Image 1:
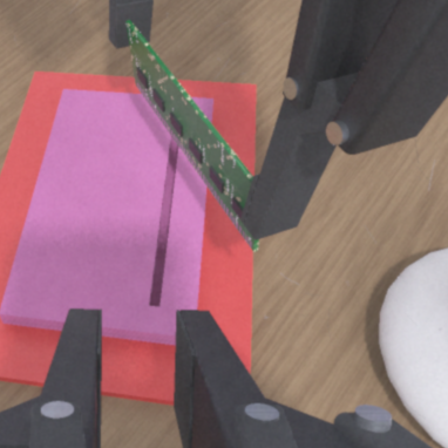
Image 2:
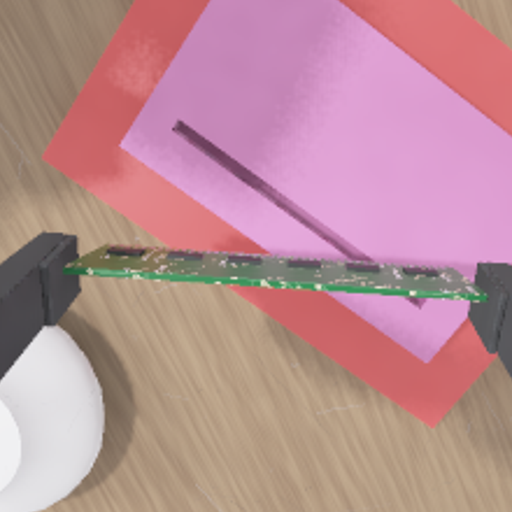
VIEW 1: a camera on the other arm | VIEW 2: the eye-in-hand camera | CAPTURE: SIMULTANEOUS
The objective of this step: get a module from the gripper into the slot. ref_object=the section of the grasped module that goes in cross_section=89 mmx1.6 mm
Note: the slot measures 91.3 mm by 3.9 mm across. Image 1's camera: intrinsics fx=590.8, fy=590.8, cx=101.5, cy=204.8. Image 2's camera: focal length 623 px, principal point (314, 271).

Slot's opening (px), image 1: (167, 201)
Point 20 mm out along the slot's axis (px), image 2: (299, 230)
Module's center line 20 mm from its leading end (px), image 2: (279, 274)
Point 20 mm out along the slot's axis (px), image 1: (168, 169)
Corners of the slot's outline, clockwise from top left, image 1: (173, 117), (182, 118), (159, 306), (148, 305)
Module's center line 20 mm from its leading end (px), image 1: (186, 117)
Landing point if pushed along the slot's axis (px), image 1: (185, 203)

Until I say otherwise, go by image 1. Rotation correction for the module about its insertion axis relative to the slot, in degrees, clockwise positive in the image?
+32
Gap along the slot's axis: 27.7 mm
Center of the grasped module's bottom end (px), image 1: (188, 157)
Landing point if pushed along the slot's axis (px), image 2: (289, 235)

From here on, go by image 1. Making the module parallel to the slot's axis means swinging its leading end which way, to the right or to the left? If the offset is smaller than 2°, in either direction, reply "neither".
Left
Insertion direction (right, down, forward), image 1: [0.07, 0.58, 0.81]

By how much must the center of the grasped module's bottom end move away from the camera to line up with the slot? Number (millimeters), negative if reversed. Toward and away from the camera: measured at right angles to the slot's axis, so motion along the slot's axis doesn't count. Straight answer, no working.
0.5
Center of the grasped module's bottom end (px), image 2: (281, 258)
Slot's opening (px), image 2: (303, 217)
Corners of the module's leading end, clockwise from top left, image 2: (115, 244), (444, 266), (443, 272), (115, 250)
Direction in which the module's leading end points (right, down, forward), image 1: [0.16, 0.60, 0.79]
